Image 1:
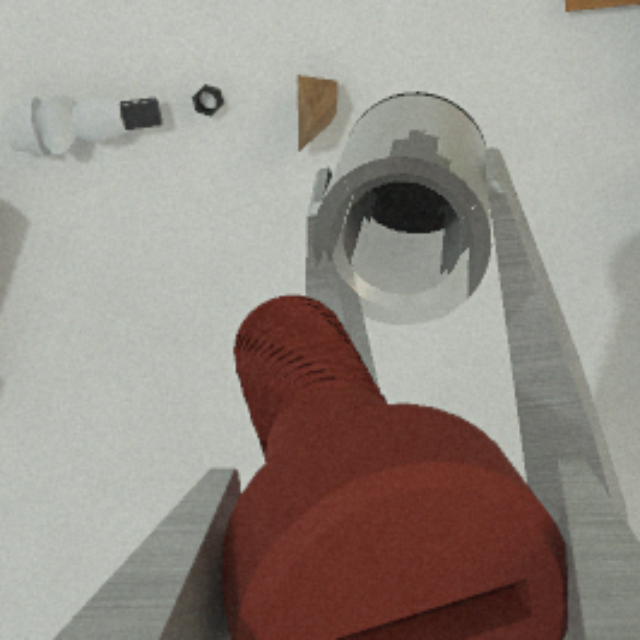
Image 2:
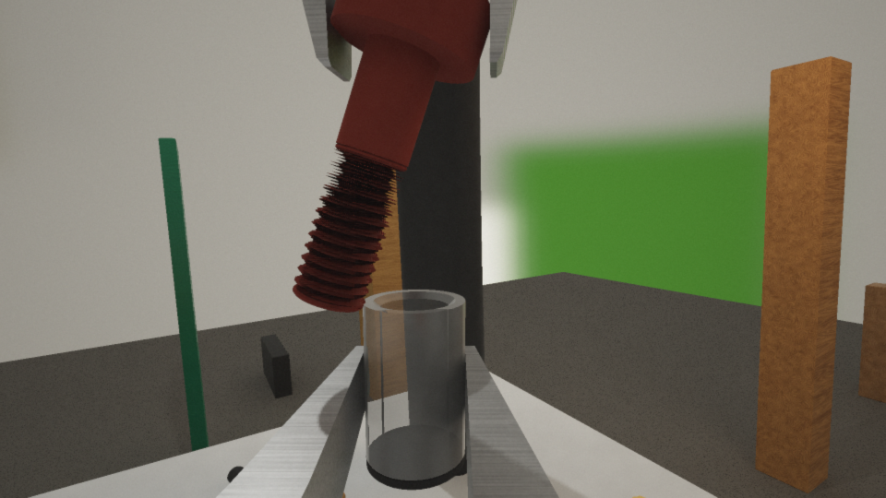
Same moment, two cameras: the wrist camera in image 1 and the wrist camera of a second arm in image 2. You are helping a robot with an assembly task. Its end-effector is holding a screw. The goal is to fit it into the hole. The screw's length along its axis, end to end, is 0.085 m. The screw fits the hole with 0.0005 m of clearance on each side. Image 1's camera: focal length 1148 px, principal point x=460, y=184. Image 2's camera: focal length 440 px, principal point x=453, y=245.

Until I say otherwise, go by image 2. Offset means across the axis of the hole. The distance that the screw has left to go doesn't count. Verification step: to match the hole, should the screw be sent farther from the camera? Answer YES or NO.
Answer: YES

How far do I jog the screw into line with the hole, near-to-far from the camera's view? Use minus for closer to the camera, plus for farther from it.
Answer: +10.9 mm

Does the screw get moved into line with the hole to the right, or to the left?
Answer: right

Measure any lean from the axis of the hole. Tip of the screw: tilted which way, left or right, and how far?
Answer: 18° to the left
